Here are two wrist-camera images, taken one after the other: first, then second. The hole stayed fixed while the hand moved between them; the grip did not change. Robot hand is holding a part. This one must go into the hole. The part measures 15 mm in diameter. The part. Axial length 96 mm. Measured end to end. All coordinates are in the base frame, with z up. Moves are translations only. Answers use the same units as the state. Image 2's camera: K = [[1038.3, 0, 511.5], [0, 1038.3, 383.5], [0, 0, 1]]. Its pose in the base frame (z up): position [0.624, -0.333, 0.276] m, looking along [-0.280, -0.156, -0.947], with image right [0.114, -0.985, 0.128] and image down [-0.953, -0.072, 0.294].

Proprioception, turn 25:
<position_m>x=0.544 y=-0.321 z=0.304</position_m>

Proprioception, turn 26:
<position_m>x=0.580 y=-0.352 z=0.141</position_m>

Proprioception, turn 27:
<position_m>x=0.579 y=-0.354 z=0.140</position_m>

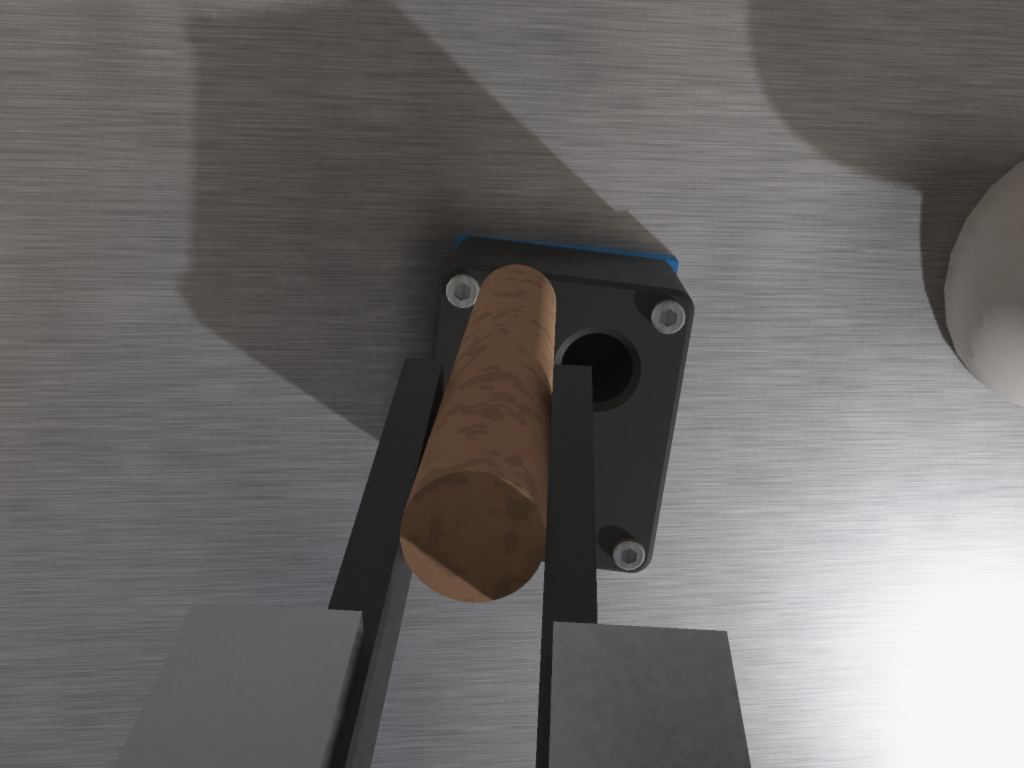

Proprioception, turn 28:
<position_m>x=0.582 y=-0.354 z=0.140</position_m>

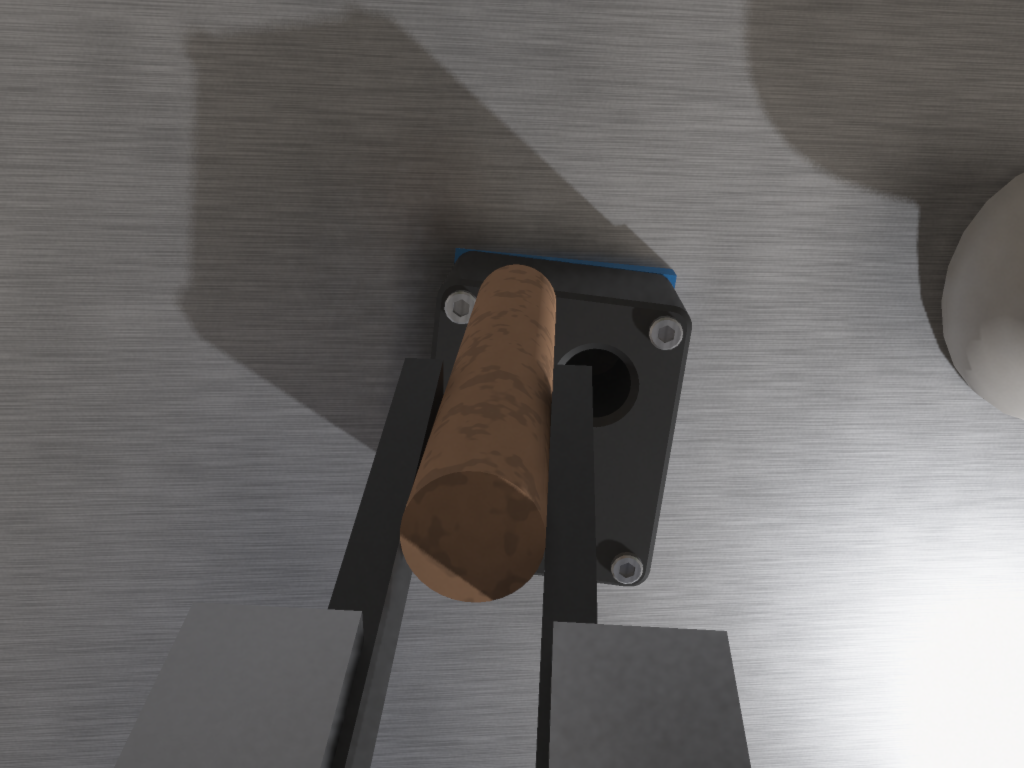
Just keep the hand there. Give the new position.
x=0.582 y=-0.354 z=0.140
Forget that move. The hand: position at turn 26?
x=0.580 y=-0.352 z=0.141
